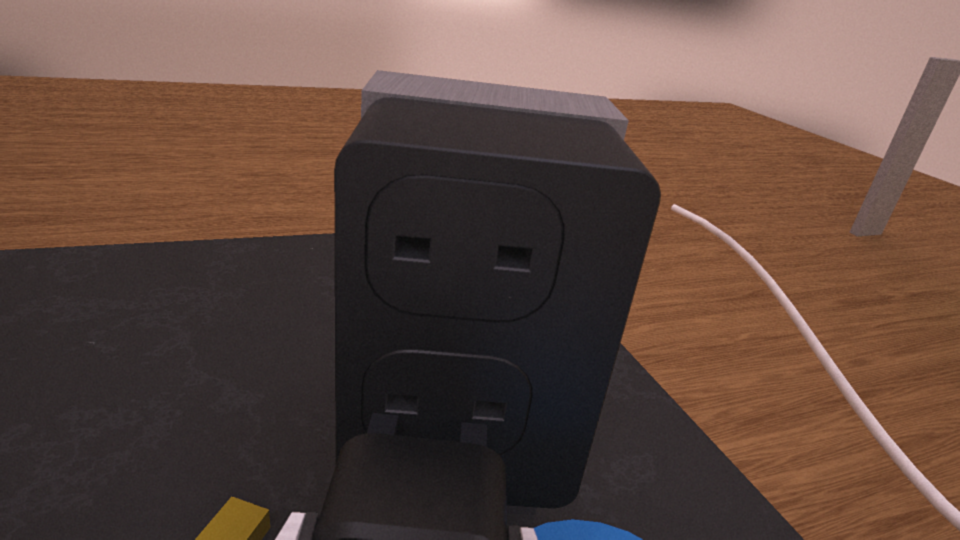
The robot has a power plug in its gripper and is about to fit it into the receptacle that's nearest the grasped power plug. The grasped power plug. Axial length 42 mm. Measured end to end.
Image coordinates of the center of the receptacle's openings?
(445, 407)
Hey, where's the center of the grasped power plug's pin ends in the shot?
(429, 423)
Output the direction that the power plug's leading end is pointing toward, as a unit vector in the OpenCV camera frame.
[0.02, -0.46, 0.89]
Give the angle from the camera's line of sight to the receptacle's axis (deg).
42 degrees
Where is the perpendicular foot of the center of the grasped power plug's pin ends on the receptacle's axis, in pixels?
(445, 414)
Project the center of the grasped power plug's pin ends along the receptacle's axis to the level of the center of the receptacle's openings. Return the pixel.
(430, 416)
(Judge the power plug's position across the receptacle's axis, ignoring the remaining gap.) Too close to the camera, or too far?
Too far.
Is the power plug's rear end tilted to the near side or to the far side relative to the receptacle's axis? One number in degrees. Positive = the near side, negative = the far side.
1
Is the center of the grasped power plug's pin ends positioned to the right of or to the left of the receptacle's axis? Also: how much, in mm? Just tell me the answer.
left, 3.8 mm
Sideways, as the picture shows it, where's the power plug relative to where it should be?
Too far left
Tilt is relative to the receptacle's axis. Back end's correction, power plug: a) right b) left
a
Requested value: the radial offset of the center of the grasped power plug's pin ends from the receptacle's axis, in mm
4.9 mm
